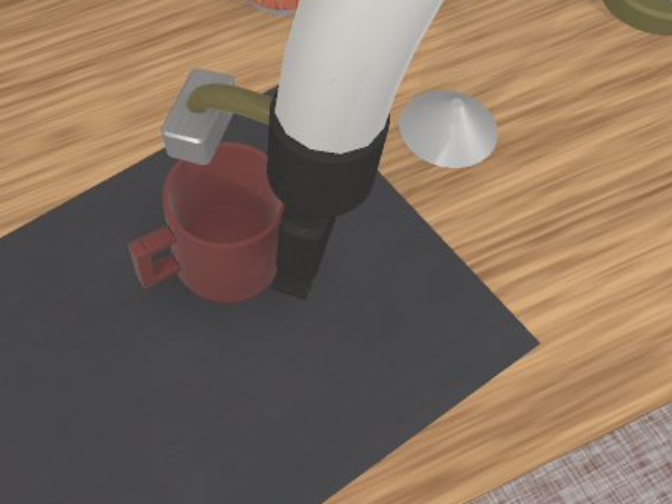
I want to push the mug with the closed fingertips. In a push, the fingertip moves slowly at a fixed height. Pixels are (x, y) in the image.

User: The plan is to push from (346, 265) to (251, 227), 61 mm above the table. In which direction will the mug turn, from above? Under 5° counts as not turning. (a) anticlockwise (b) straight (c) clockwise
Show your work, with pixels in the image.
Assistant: In the image, it goes mostly left.
The center of mass is at (218, 232). Projected to the push's height, it's at (217, 212).
The push's line passes through the center of mass.
Pushing left, through the center of mass, slides it with almost no turn.
Answer: b
